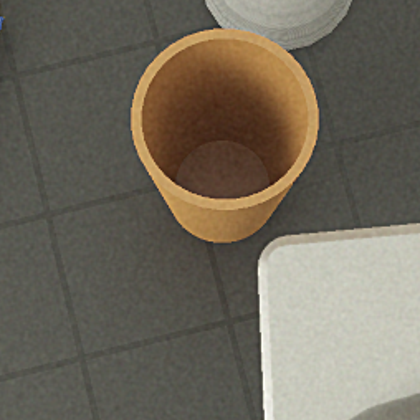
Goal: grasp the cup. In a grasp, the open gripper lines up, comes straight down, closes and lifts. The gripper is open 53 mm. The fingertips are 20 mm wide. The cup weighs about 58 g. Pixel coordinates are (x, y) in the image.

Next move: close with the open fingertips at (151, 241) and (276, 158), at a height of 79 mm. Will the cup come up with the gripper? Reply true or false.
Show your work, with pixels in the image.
Way in: a finger hits the cup at (294, 161).
Answer: false
